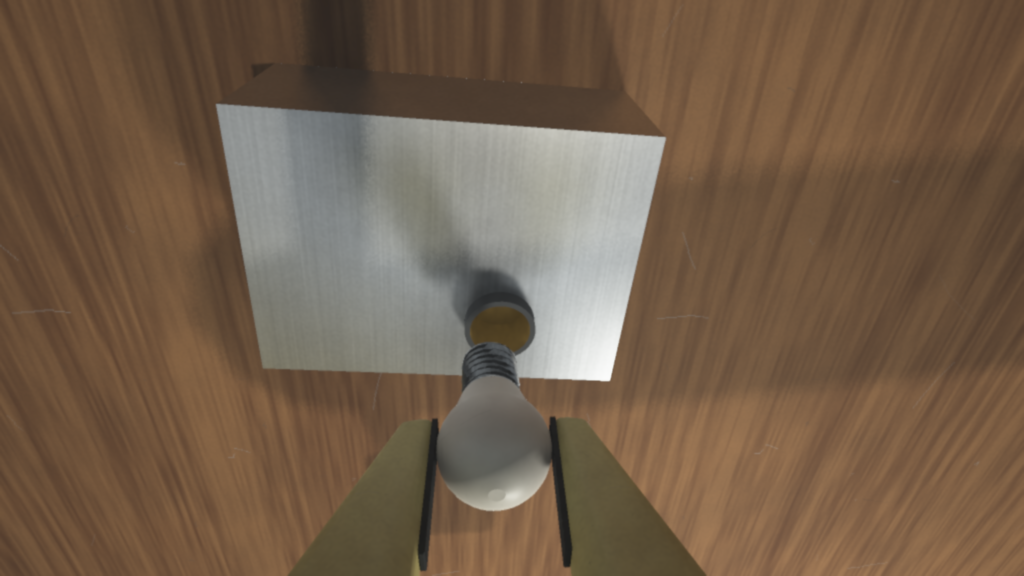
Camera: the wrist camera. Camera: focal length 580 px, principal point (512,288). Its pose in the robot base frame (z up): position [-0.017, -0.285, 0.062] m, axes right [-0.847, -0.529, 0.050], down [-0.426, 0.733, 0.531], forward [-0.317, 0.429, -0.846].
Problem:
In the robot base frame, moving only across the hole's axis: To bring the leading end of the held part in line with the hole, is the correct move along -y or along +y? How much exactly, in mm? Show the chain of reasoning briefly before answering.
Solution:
Move right ≈ 2.7 mm, along [-0.84, -0.54, 0.00]
Move farther from the camera ≈ -2.7 mm, along [-0.54, 0.84, 0.00]
y: 2.7 × -0.54 + -2.7 × 0.84 = -3.7 mm
Answer: 3.7 mm -y

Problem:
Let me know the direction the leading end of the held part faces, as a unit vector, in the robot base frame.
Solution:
[0.00, 0.04, -1.00]

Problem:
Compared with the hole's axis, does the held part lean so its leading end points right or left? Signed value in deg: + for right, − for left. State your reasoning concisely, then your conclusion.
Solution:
Leading end at (489,362)
30 mm back along its center line: (495,470)
If it were straight, that would be at (492,474)
The difference has a component of 3.4 px right
At about 5.82 px/mm, that's 3.4 / 5.82 = 0.6 mm
Its rear end leans asin(0.6 / 30) = 1° that way, so its leading end points left
Answer: -1

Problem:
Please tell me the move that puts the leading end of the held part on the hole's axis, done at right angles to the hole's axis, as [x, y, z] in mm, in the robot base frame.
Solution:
[-0.8, -3.7, 0.0]

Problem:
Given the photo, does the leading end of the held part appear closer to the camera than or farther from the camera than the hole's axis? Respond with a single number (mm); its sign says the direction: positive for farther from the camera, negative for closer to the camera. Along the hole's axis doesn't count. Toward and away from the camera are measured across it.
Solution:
2.7

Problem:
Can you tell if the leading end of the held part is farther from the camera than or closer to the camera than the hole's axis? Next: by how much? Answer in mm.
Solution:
2.7 mm farther

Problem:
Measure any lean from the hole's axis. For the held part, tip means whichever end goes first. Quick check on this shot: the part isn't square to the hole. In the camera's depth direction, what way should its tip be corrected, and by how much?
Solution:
Toward the camera, 2°

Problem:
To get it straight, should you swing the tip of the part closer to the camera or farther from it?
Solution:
closer

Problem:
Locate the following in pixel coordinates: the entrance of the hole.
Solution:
(500,331)

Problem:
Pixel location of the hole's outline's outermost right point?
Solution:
(530,330)

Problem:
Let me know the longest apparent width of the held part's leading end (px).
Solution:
53

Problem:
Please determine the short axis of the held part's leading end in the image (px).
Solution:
42

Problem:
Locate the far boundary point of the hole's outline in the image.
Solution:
(500,355)

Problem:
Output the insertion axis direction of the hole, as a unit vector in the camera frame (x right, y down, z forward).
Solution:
[-0.05, -0.53, 0.85]

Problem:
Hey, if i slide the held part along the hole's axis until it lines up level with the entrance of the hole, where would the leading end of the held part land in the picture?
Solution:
(488,341)

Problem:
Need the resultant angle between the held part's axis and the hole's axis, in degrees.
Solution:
2
